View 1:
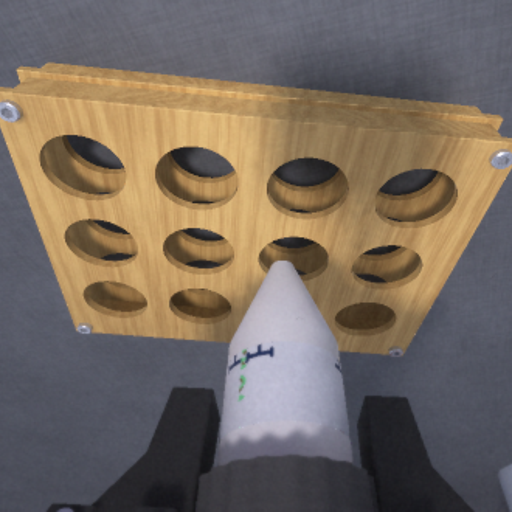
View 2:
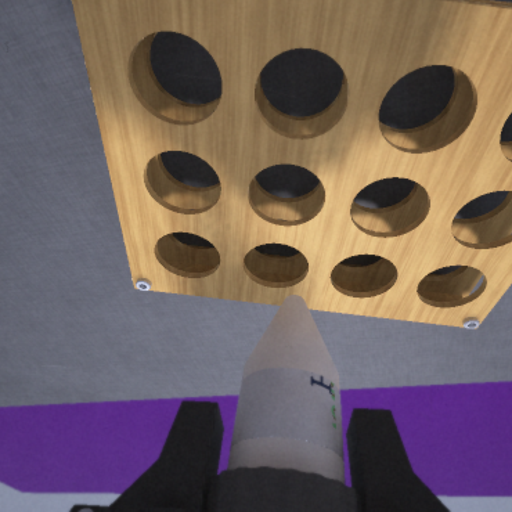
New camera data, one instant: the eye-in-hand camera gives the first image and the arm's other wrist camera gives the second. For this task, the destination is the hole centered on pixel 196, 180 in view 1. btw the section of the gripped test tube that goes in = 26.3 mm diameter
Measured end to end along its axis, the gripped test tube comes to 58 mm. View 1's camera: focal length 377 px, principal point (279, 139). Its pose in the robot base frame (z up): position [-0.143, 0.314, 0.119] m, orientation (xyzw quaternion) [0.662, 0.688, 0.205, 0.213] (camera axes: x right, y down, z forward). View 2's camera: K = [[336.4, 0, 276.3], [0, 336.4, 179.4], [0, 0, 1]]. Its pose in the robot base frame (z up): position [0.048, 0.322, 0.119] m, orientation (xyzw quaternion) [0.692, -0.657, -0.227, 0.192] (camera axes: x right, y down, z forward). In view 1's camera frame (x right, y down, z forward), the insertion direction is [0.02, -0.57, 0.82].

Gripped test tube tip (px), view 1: (282, 267)
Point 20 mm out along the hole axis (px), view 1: (182, 226)
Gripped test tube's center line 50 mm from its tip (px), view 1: (286, 495)
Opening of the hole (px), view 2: (363, 277)
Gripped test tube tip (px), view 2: (294, 301)
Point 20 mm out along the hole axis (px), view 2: (371, 321)
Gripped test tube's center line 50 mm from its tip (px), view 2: (283, 502)
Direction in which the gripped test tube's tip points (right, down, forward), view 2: [0.09, -0.56, 0.82]
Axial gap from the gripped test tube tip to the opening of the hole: 22.8 mm
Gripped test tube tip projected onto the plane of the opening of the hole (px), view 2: (295, 250)
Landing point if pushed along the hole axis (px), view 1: (283, 211)
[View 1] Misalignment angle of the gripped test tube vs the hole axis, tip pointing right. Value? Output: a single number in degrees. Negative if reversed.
-2
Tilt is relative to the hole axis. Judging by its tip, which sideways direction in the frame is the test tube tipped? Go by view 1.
Left
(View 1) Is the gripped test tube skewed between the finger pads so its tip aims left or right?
Left
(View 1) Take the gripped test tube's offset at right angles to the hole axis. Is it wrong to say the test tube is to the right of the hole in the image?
No
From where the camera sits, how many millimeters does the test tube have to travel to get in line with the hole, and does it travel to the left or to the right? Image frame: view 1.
30.1 mm, to the left
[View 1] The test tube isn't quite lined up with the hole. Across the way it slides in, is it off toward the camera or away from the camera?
away
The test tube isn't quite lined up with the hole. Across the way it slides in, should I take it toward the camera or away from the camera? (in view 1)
toward
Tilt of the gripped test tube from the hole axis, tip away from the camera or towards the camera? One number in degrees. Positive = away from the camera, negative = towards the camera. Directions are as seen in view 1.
0
